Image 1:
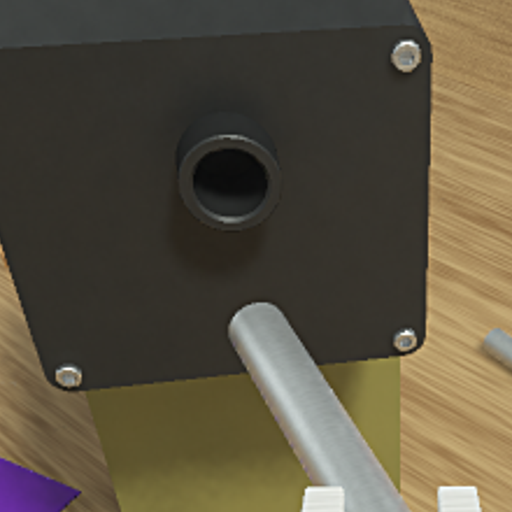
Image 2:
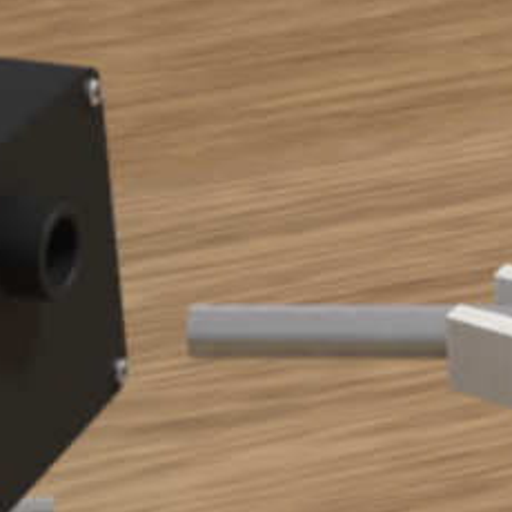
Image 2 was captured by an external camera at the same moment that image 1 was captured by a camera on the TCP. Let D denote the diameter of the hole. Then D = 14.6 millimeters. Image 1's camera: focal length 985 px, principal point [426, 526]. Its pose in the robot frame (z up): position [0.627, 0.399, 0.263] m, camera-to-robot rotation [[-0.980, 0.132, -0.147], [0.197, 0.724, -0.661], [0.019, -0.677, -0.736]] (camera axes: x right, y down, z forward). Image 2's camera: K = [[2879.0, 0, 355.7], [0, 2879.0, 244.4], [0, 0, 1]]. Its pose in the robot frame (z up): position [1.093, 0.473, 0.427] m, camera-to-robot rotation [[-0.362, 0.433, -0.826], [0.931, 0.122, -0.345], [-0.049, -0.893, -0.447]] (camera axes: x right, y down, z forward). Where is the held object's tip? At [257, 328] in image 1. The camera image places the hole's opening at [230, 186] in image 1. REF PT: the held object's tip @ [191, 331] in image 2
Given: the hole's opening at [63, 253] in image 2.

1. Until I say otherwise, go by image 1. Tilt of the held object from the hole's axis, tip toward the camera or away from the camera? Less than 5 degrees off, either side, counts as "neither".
neither
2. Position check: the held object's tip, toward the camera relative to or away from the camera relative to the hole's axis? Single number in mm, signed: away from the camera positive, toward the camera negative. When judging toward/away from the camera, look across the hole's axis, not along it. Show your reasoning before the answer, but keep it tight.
Image 1: tip at [257, 328], hole at [230, 186]
Image 2: tip at [191, 331], hole at [63, 253]
Let g be the gap along the axis, d the offset away from image 1's camera, and s the offset to the right in image 1
s ≈ 1.3 mm
In image 1 it looks 25.9 mm out along the axis: 0.47 g + 0.88 d - 0.01 s = 25.9
In image 2 it looks 28.1 mm out along the axis: 0.9 g + 0.22 d + 0.38 s = 28.1
Solving: g = 27.0 mm, d = 15.0 mm
Answer: 15.0
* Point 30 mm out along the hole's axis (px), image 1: [241, 269]
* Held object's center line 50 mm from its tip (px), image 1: [359, 495]
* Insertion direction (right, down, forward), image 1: [-0.20, -0.72, 0.66]
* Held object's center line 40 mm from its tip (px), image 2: [385, 332]
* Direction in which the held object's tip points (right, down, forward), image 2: [-0.99, 0.00, 0.13]
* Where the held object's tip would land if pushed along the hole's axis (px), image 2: [73, 314]
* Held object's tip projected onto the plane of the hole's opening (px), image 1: [246, 251]
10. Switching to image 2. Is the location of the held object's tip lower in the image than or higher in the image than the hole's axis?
Lower
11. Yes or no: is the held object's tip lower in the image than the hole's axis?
Yes
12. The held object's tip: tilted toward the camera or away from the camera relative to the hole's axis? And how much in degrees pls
Toward, 12 degrees
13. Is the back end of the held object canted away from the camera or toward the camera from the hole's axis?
Away
